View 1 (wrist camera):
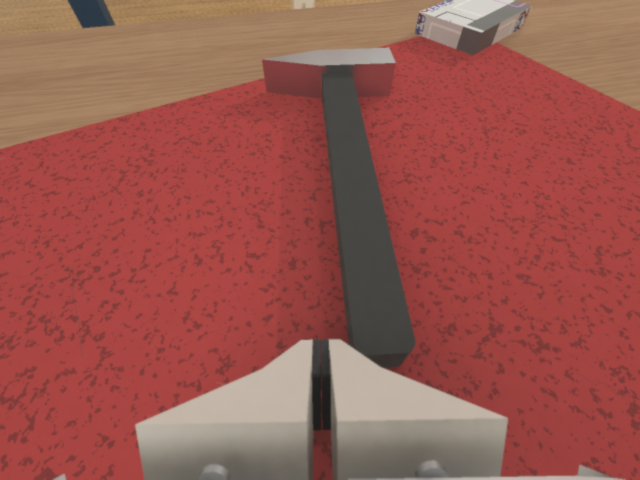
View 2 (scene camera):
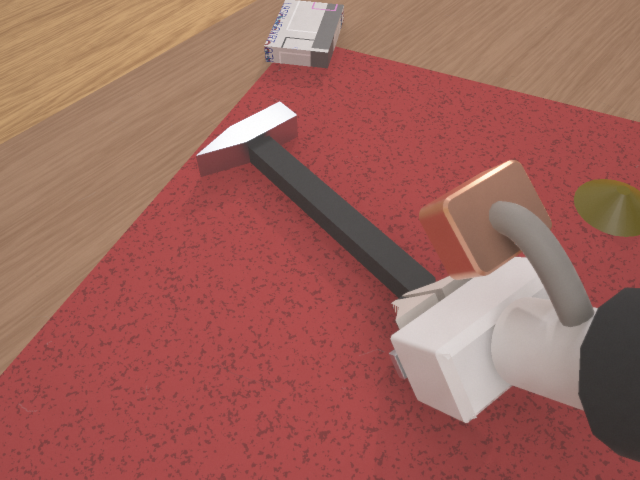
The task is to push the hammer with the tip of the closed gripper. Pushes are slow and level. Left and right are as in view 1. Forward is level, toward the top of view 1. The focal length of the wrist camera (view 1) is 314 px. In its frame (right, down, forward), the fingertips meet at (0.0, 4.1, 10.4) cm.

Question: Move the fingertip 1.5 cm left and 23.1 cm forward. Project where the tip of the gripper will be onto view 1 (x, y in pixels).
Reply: (300, 50)

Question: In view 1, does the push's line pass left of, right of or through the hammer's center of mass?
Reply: Left of it

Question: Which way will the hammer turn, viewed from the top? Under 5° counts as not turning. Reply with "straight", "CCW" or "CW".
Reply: CW
